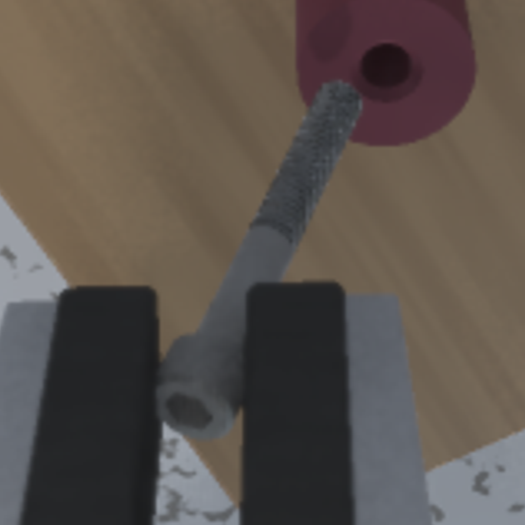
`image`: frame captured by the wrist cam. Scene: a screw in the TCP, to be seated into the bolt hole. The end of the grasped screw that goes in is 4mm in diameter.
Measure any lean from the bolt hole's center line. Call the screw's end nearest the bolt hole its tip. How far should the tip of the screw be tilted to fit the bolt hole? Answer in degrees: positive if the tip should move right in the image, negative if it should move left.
-20°
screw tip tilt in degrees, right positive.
20
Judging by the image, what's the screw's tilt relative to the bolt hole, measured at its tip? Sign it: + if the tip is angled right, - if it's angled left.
20°
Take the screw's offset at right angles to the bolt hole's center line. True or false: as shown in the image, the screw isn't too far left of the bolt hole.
False
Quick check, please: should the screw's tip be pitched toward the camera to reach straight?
No
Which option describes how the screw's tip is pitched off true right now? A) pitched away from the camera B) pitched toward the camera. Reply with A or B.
B
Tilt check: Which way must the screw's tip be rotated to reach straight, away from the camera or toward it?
The tip must be rotated 6° away from the camera.
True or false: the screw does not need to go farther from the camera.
True
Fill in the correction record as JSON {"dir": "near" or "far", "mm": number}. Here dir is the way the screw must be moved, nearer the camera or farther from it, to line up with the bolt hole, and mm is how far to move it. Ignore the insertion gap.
{"dir": "near", "mm": 1}
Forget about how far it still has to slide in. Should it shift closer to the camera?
Yes
